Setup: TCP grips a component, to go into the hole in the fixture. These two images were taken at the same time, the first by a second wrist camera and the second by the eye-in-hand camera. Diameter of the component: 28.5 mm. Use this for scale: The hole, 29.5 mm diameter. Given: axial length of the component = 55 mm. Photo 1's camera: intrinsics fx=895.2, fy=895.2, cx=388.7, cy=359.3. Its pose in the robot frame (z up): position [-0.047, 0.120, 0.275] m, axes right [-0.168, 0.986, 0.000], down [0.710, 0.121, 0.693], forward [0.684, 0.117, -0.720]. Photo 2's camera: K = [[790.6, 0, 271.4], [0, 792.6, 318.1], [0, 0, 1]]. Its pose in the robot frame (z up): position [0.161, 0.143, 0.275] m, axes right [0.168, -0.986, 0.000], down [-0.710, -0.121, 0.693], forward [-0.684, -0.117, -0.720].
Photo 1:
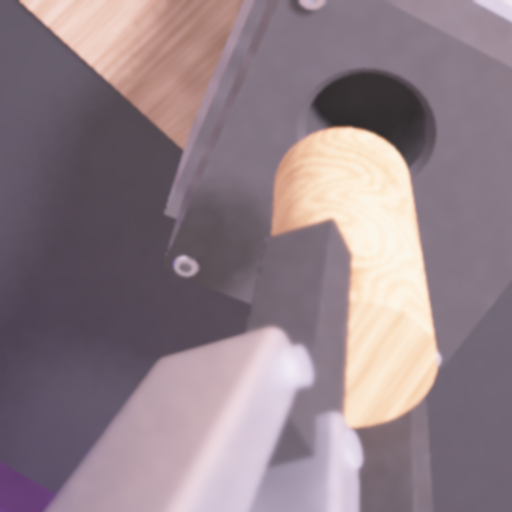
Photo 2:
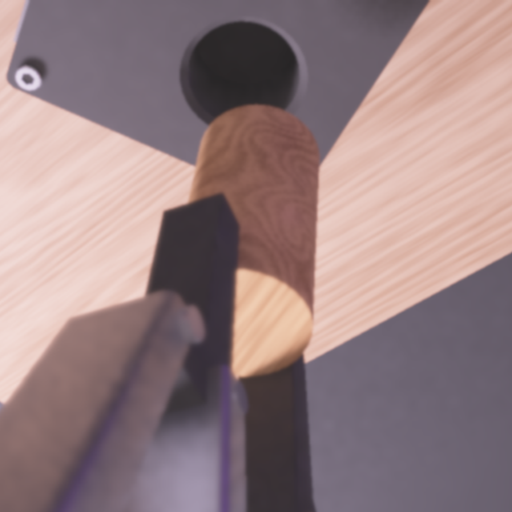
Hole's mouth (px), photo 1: (366, 134)
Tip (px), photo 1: (342, 189)
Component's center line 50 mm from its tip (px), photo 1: (350, 347)
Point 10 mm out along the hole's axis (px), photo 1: (365, 156)
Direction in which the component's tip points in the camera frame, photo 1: [-0.07, -0.67, 0.74]
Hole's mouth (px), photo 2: (243, 79)
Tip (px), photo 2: (259, 158)
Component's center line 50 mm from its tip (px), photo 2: (239, 306)
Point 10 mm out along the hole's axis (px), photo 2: (242, 98)
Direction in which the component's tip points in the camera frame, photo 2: [0.07, -0.71, 0.70]
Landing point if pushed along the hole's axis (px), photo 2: (261, 95)
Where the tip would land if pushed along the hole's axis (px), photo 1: (347, 117)

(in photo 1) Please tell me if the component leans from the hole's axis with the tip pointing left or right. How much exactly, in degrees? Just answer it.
Left, 3.7°

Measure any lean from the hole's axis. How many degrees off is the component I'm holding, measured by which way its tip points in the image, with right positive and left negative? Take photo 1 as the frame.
-3.7°

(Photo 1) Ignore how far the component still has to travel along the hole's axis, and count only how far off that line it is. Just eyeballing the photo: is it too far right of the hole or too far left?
It's too far left.

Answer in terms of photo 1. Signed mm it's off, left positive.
5 mm

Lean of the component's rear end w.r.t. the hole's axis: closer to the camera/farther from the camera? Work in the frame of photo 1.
Closer

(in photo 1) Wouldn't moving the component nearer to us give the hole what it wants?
No

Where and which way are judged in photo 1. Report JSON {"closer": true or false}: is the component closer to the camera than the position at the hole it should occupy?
{"closer": true}
